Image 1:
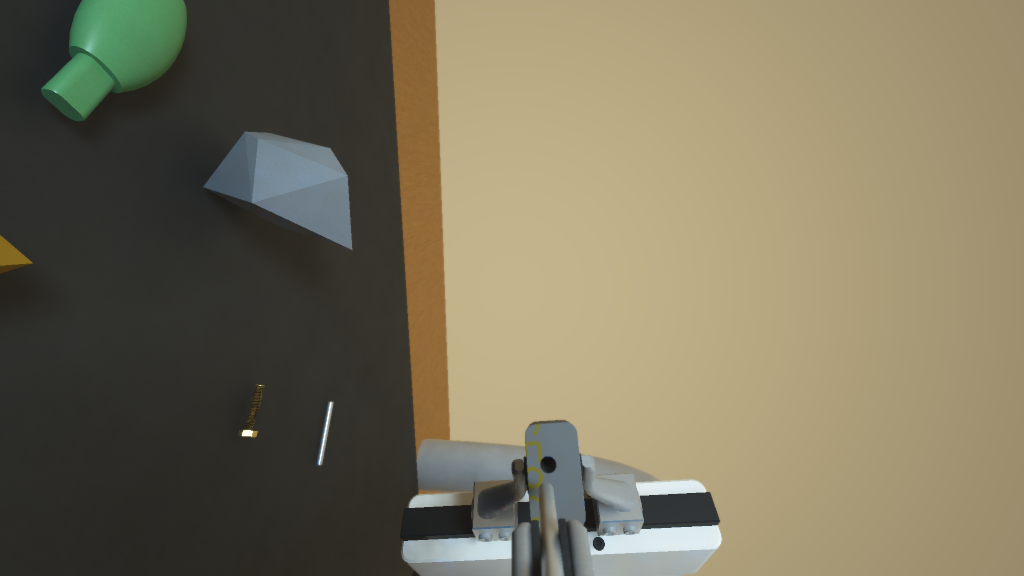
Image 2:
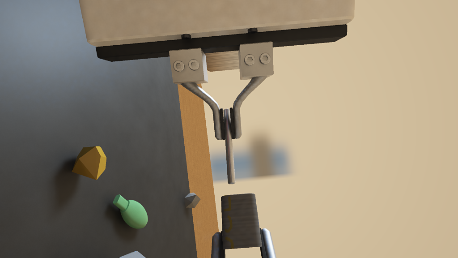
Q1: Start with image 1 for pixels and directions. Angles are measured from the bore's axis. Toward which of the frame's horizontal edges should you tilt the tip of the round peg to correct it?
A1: Toward the bottom edge
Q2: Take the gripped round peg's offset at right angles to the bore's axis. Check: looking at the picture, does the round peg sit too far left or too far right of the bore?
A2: Too far left
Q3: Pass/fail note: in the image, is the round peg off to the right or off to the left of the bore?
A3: Off to the left
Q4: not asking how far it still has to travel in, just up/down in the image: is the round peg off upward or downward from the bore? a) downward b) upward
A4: a
